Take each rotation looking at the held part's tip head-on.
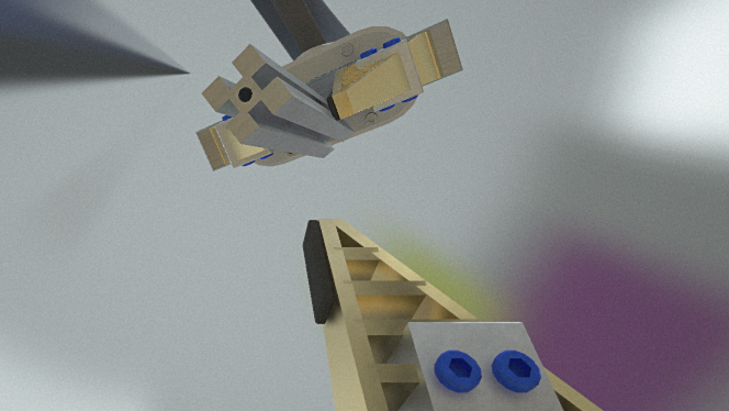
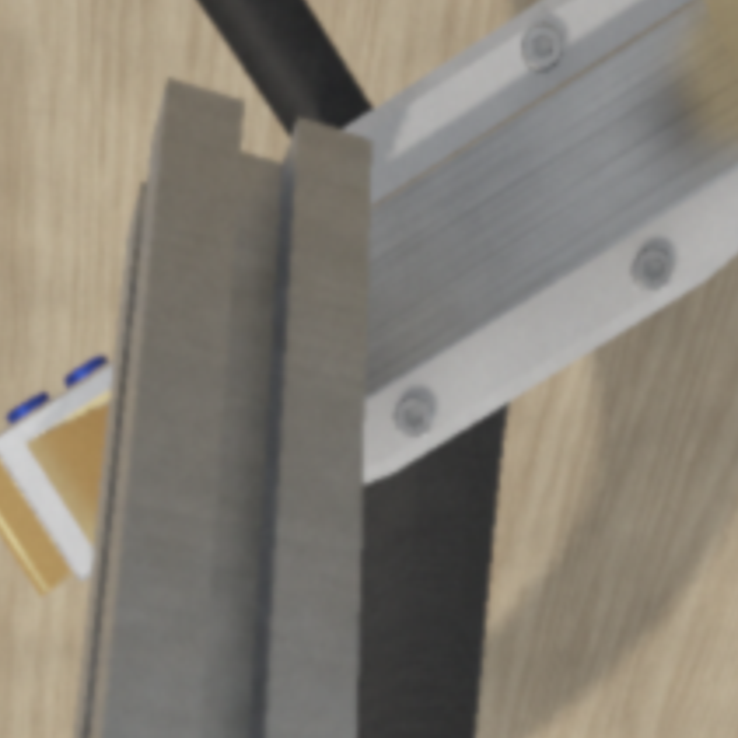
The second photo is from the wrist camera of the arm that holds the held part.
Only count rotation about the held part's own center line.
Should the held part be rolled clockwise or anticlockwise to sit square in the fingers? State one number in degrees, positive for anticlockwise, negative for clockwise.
-20
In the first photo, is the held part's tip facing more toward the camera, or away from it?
toward
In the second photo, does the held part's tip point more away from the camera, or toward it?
away
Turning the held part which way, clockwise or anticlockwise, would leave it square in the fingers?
clockwise
